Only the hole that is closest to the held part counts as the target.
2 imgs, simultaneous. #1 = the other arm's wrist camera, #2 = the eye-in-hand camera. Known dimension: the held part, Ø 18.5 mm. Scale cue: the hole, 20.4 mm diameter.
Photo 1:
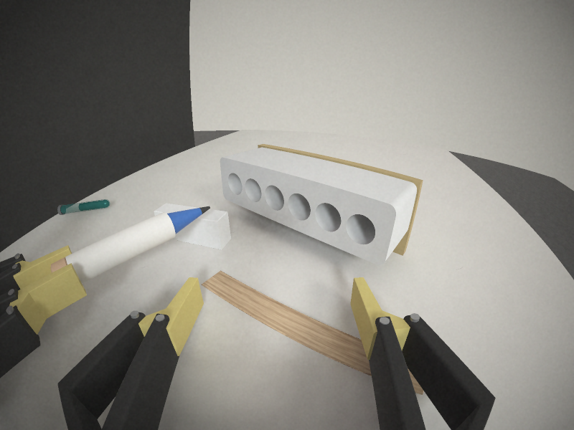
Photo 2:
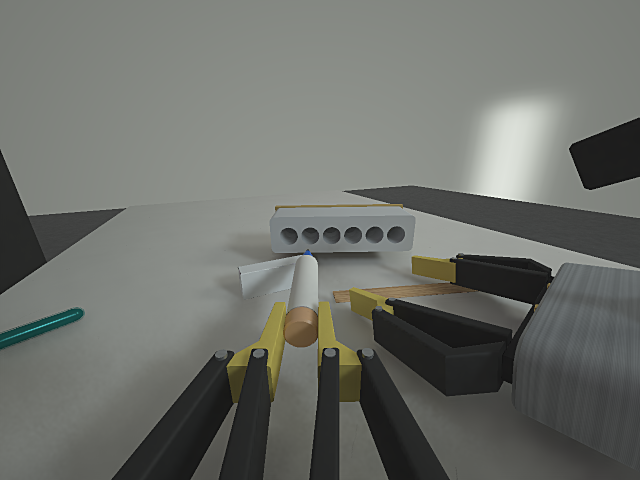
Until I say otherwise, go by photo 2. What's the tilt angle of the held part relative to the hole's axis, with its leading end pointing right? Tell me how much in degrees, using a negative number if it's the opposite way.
-0.5
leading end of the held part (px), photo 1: (209, 207)
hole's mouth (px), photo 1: (252, 190)
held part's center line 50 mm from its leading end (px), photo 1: (148, 234)
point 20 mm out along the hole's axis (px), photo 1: (234, 197)
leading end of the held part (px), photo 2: (307, 249)
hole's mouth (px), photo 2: (310, 236)
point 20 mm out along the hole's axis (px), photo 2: (309, 242)
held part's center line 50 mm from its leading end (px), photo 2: (305, 273)
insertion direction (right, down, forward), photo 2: [-0.01, -0.33, 0.94]
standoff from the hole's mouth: 0.043 m
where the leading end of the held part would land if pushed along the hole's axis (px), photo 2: (309, 236)
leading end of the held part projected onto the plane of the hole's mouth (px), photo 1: (252, 190)
